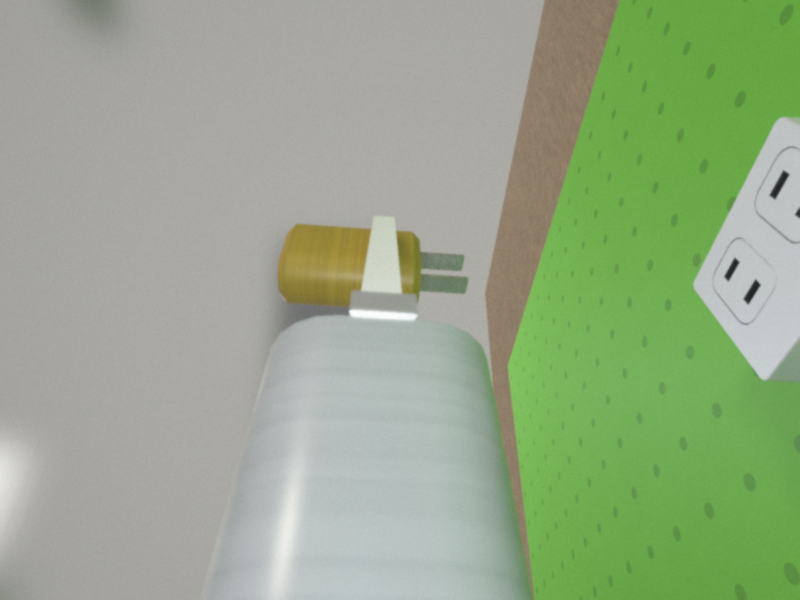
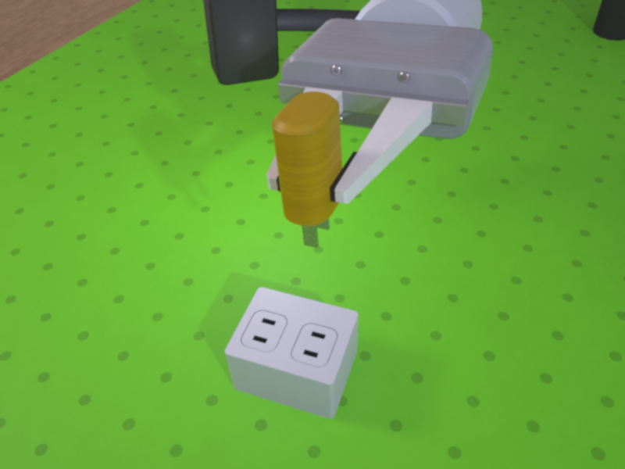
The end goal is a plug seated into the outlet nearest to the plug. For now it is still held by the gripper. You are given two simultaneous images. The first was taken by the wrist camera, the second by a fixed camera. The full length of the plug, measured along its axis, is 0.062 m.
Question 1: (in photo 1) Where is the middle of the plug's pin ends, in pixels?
(464, 274)
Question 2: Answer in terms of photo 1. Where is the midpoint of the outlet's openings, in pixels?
(741, 280)
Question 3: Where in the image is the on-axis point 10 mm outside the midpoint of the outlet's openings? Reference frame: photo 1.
(709, 278)
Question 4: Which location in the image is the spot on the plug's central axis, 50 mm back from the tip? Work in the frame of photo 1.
(321, 264)
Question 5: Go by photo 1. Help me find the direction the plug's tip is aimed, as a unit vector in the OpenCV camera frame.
[1.00, 0.06, 0.05]
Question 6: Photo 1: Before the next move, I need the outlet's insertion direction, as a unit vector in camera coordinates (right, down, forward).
[1.00, 0.05, -0.05]
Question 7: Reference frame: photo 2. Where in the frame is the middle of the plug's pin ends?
(317, 237)
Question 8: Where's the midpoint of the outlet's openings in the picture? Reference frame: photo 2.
(314, 344)
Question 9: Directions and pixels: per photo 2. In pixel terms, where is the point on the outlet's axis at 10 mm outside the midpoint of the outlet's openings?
(314, 333)
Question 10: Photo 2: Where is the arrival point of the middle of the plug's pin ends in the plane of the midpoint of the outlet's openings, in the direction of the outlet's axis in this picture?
(321, 352)
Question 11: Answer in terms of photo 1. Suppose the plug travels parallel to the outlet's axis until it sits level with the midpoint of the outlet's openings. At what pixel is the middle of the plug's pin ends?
(728, 287)
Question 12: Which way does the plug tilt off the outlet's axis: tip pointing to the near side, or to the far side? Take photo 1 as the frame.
Far side
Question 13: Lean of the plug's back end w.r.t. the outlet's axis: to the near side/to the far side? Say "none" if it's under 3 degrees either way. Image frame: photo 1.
Near side
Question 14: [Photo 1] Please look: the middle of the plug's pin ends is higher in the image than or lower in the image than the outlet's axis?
Lower
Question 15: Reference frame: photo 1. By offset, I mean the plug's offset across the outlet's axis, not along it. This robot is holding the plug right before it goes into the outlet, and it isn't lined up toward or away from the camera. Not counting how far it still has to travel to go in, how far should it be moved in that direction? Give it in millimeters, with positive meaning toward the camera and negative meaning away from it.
+6.0 mm
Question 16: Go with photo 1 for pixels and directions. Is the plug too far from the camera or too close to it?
Too far from the camera, by 6.0 mm.
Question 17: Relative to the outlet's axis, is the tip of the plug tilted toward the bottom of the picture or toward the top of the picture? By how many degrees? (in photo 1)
Down, 1 degree
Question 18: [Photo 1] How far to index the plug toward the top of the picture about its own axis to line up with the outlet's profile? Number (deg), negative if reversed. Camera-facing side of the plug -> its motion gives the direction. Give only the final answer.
3
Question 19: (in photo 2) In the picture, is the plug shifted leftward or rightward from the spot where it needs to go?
It's shifted rightward.
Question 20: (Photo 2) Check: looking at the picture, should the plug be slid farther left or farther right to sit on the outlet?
Farther left
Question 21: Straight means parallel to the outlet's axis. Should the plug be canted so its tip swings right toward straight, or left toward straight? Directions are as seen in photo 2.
Left
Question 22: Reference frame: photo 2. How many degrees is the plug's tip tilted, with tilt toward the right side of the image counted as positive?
2°
